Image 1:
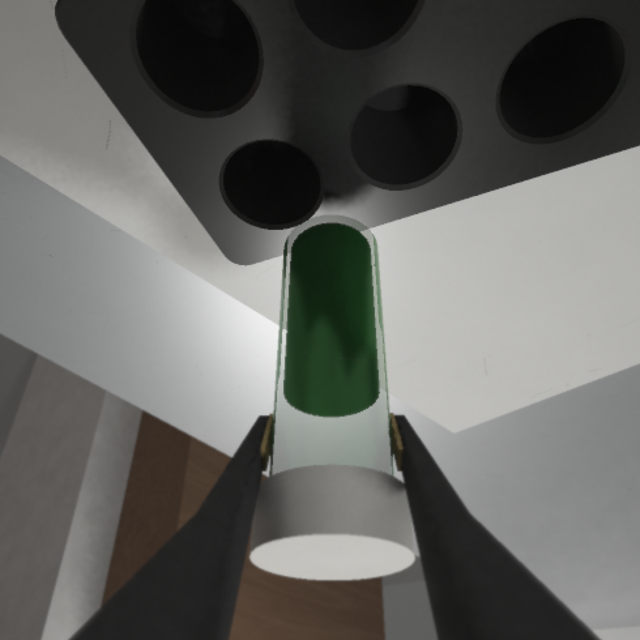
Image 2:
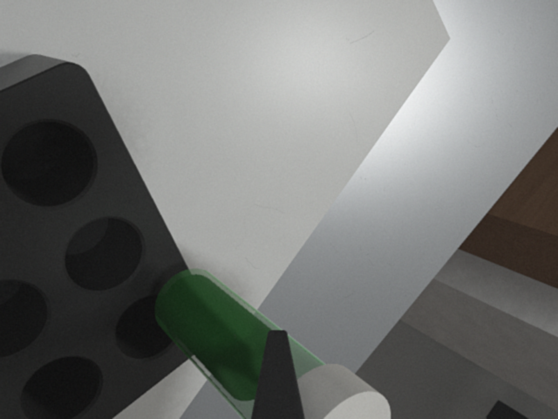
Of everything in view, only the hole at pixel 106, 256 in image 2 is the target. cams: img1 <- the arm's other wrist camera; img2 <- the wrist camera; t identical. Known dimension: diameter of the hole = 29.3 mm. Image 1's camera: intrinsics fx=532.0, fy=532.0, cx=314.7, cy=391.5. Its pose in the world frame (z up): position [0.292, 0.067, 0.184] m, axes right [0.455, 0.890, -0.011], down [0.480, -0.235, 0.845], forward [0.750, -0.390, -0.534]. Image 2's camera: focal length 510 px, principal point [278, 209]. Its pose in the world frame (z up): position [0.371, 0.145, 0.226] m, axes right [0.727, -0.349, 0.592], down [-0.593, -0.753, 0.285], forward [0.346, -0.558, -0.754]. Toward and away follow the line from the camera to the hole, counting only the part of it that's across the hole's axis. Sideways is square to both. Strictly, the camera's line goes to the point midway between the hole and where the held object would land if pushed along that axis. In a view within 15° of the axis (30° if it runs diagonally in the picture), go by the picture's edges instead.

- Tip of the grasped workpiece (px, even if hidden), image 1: [330, 250]
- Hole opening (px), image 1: [403, 141]
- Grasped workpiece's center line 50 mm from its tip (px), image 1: [331, 391]
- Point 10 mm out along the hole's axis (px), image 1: [406, 164]
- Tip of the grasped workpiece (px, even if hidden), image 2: [187, 300]
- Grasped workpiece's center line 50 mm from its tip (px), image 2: [257, 366]
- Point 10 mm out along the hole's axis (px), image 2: [115, 265]
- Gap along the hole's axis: 16.1 mm
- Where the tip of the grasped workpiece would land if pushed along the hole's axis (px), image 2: [169, 284]
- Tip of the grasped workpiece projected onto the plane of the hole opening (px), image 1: [330, 214]
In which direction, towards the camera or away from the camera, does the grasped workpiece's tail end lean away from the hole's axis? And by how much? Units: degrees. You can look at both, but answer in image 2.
Towards, 0.1 degrees
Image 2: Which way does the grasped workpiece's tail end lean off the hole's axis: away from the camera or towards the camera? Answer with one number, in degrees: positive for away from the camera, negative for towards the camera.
-0.1
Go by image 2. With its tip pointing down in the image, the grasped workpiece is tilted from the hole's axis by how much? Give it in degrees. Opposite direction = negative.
-0.4
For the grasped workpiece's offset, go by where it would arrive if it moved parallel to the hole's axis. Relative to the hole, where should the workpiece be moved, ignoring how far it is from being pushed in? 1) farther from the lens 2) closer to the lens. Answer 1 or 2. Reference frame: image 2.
2
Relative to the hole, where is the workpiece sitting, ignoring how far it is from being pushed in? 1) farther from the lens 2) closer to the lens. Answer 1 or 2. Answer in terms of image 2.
1
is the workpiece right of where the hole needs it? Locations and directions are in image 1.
no
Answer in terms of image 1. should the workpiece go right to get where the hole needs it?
yes
